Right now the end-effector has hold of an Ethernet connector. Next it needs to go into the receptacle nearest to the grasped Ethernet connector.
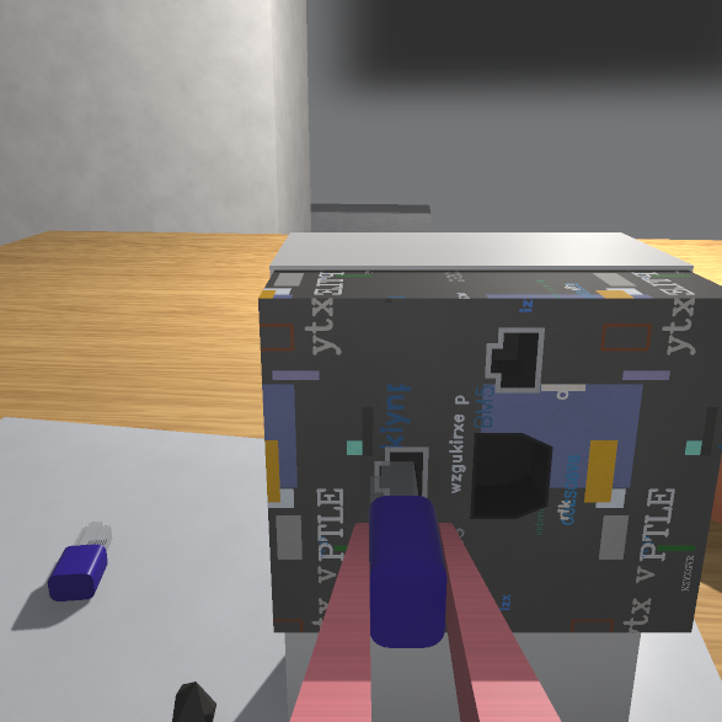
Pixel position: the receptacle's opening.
x=406, y=476
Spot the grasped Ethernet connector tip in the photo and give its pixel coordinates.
x=396, y=486
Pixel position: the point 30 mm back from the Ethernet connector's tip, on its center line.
x=406, y=594
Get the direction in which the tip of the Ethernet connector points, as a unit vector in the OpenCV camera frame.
[0.00, -0.26, 0.96]
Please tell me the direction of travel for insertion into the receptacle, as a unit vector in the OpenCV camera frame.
[0.00, -0.26, 0.96]
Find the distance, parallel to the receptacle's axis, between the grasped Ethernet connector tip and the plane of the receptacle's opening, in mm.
4.2 mm
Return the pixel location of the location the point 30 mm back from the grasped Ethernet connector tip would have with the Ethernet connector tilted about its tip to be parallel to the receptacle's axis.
x=406, y=594
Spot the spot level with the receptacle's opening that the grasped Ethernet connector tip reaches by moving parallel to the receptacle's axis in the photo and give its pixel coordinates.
x=395, y=474
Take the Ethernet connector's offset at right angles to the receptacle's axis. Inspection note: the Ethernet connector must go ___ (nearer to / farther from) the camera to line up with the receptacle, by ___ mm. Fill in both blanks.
Farther from, 0.7 mm
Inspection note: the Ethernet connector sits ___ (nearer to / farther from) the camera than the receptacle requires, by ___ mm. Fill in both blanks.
Nearer to, 0.7 mm
